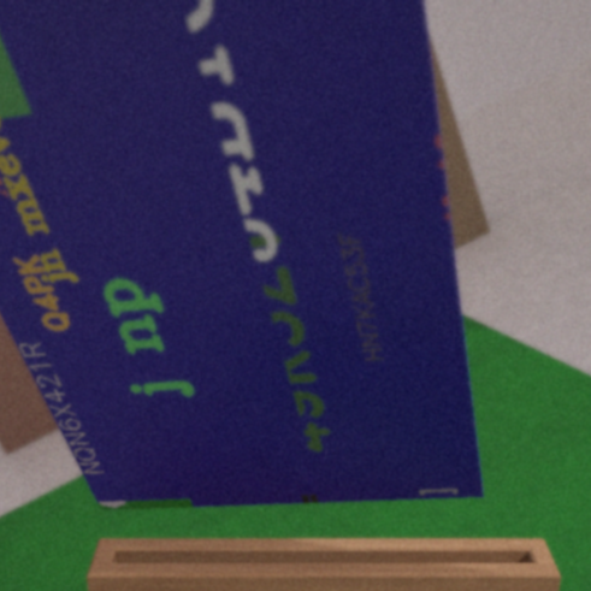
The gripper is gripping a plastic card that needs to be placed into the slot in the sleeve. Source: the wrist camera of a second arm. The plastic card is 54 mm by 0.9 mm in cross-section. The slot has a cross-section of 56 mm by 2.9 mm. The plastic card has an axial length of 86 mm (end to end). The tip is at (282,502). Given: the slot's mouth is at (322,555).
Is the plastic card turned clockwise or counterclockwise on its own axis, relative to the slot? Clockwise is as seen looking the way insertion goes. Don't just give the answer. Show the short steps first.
Across its tip, its midline runs from (111,508) to (472,496)
Matched to the slot, that would run from (104,533) to (469,470)
So it's rolled about 10° clockwise
=> Clockwise
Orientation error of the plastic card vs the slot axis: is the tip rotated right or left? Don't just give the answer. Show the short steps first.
Tip at (282,502)
50 mm back along its center line: (177,179)
If it were straight, that would be at (282,130)
The difference has a component of 96.4 px left
At about 9.18 px/mm, that's 96.4 / 9.18 = 10.5 mm
Its rear end leans asin(10.5 / 50) = 12° that way, so its tip points right
=> Right
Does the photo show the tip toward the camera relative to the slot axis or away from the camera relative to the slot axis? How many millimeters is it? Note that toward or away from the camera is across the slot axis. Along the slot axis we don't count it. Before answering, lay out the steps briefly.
Tip at (282,502), slot at (322,555)
Gap along the axis ≈ 4.7 mm
Pushed straight in, it lands at (282,531)
Its miss has a component of 23.2 px away from the camera
Scale that way ≈ 4.29 px/mm
Offset = 23.2 / 4.29 = 5.4 mm
=> 5.4 mm away
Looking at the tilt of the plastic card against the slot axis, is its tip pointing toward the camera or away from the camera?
Away
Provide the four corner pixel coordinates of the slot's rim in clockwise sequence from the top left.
(115,548), (529,548), (535,562), (111,562)
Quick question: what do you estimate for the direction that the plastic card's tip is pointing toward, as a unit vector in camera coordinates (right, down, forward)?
[0.22, 0.76, 0.61]
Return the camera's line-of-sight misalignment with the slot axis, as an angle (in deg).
54
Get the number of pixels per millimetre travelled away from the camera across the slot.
4.5
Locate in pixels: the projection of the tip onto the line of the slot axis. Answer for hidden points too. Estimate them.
(323,525)
